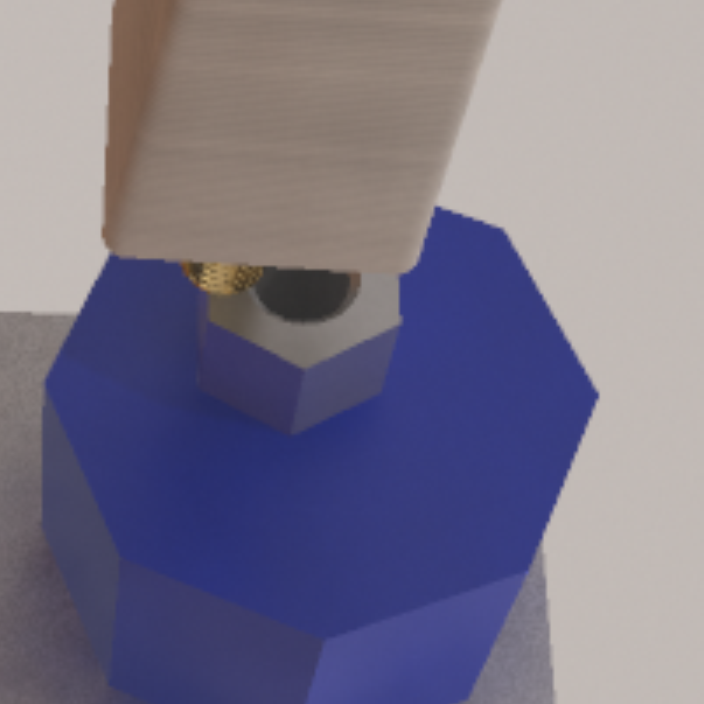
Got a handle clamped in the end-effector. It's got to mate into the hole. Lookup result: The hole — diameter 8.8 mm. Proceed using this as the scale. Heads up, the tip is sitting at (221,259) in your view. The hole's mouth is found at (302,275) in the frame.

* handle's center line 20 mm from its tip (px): (255,147)
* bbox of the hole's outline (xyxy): [254, 235, 350, 315]
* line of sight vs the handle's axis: 28.8 degrees
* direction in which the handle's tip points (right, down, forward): [0.04, 0.38, 0.93]
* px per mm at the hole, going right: 11.1
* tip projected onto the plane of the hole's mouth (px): (220,271)
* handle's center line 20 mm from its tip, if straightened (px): (240,131)
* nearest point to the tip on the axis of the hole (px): (304,262)
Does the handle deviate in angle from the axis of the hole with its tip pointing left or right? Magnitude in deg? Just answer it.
4.3 degrees left
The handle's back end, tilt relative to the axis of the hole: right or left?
right
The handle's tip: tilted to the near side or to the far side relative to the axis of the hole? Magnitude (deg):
3.9 degrees to the far side
